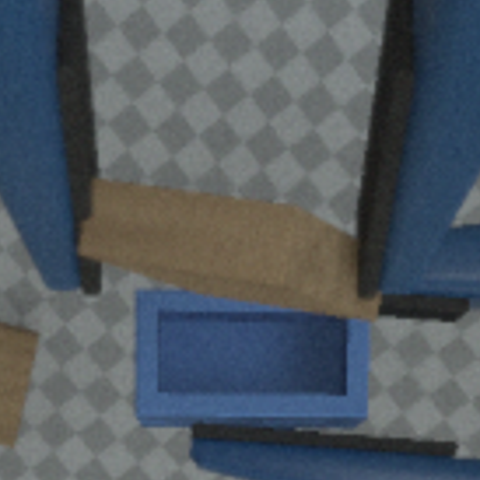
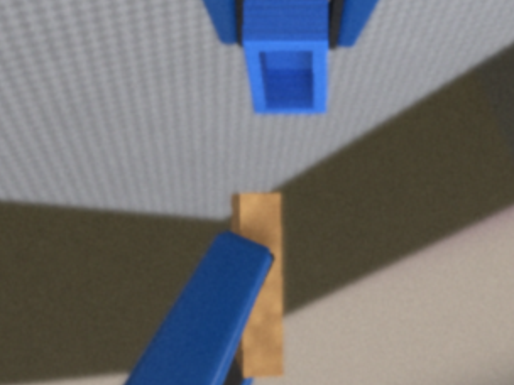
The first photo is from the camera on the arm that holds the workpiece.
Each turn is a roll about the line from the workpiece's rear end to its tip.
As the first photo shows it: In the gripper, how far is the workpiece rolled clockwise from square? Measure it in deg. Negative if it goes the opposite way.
10.0
